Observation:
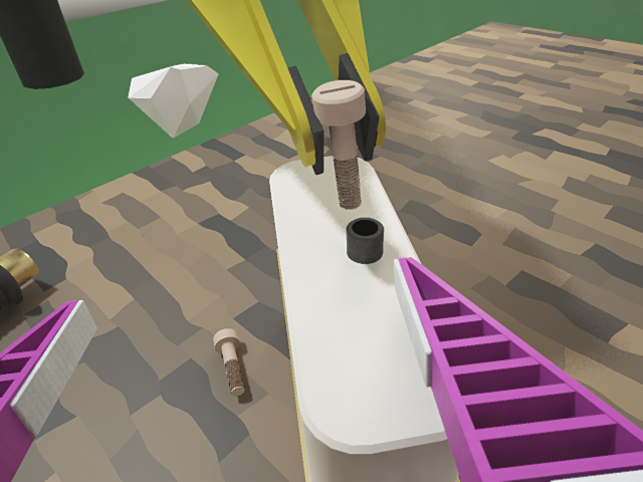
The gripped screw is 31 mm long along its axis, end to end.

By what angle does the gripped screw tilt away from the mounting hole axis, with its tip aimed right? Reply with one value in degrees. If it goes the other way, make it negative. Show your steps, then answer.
Tip at (350, 203)
30 mm back along its center line: (337, 93)
If it were straight, that would be at (349, 90)
The difference has a component of 11.5 px left
At about 4.6 px/mm, that's 11.5 / 4.6 = 2.5 mm
Its back end leans asin(2.5 / 30) = 5° that way, so its tip points right
Answer: 5
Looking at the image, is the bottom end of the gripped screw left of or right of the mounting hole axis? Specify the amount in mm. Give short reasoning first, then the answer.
Tip at (350, 203), mounting hole at (365, 227)
Gap along the axis ≈ 7.8 mm
Pushed straight in, it lands at (350, 227)
Its miss has a component of 14.5 px left
Scale that way ≈ 3.7 px/mm
Offset = 14.5 / 3.7 = 3.9 mm
Answer: Left, 3.9 mm
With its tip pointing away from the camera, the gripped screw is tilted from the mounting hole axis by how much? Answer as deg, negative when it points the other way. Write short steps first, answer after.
Tip at (350, 203)
30 mm back along its center line: (337, 93)
If it were straight, that would be at (349, 90)
The difference has a component of 2.0 px towards the camera
At about 1.74 px/mm, that's 2.0 / 1.74 = 1.1 mm
Its back end leans asin(1.1 / 30) = 2° that way, so its tip points away from the camera
Answer: 2
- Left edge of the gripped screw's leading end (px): (339, 204)
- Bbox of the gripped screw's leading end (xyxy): [339, 196, 361, 210]
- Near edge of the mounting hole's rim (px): (365, 235)
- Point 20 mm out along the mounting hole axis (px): (366, 162)
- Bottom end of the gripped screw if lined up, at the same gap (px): (365, 203)
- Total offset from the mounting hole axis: 3.9 mm
